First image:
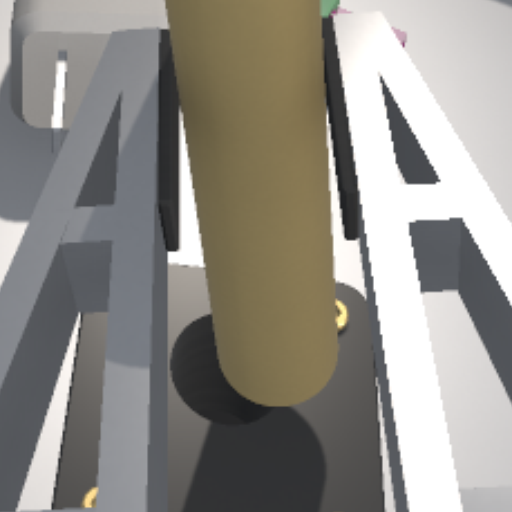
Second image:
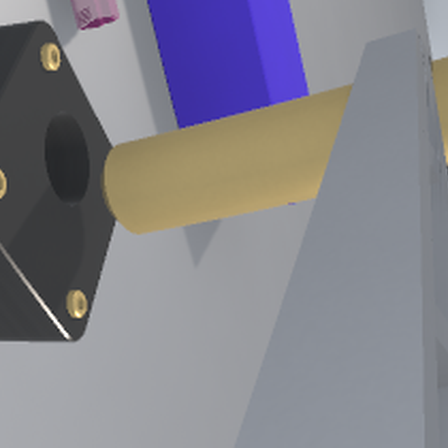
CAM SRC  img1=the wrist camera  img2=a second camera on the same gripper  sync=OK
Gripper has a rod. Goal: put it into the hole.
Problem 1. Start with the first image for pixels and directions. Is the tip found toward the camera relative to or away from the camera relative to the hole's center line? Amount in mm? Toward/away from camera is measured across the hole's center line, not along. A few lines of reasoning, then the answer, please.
The first image: tip at (278, 356), hole at (228, 366)
The second image: tip at (120, 191), hole at (68, 158)
Let g be the gap along the axis, d the offset away from the first image's camera, and s the offset to the right in the first image
s ≈ 5.7 mm
In the first image it looks 2.2 mm out along the axis: 0.52 g + 0.85 d - 0.03 s = 2.2
In the second image it looks 7.5 mm out along the axis: 0.88 g + 0.39 d + 0.27 s = 7.5
Solving: g = 7.6 mm, d = -1.9 mm
=> 1.9 mm toward
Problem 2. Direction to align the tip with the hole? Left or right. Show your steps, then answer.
Tip at (278, 356), hole at (228, 366)
Gap along the axis ≈ 7.6 mm
Pushed straight in, it lands at (271, 392)
Its miss has a component of 46.5 px right
Scale that way ≈ 8.21 px/mm
Offset = 46.5 / 8.21 = 5.7 mm
=> Left
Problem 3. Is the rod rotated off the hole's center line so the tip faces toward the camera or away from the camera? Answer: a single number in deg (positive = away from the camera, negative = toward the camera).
3
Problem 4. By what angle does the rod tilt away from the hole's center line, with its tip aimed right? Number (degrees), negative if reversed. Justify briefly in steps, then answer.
Tip at (278, 356)
50 mm back along its center line: (249, 63)
If it were straight, that would be at (338, 60)
The difference has a component of 87.1 px left
At about 10.5 px/mm, that's 87.1 / 10.5 = 8.3 mm
Its tail end leans asin(8.3 / 50) = 10° that way, so its tip points right
=> 10
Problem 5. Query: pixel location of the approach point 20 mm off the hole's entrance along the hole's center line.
(244, 268)
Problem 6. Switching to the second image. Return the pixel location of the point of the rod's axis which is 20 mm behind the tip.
(234, 165)
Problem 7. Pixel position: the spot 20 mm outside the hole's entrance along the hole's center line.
(186, 147)
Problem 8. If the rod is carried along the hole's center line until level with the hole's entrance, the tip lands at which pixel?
(77, 194)
